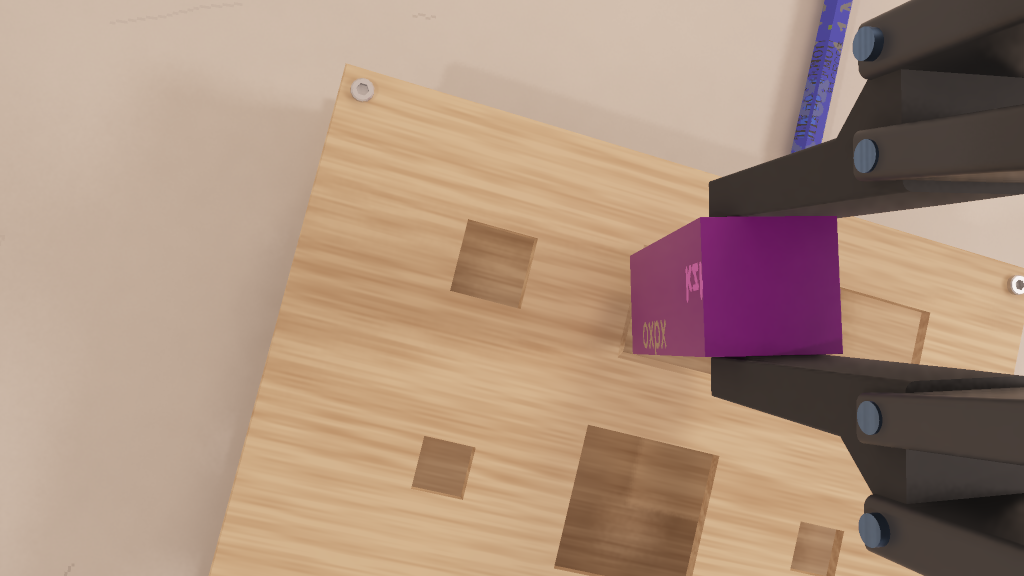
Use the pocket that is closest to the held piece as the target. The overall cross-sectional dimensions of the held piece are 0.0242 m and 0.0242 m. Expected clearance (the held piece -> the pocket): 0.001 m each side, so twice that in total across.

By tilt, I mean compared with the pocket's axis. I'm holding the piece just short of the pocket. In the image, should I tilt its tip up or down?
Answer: Up

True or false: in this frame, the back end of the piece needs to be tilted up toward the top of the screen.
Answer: False

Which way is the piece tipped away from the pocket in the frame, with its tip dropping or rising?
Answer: dropping

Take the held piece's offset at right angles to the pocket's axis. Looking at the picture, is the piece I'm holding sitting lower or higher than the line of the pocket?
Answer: higher

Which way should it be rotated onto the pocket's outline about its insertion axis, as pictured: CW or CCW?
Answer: CW

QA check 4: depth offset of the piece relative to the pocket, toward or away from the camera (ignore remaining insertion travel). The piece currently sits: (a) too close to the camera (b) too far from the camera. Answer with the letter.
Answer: a

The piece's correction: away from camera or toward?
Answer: Away from the camera.

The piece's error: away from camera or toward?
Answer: Toward the camera.

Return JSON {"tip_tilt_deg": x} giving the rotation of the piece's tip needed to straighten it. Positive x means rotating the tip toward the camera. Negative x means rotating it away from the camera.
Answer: {"tip_tilt_deg": 9}

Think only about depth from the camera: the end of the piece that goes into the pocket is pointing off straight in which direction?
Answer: Away from the camera
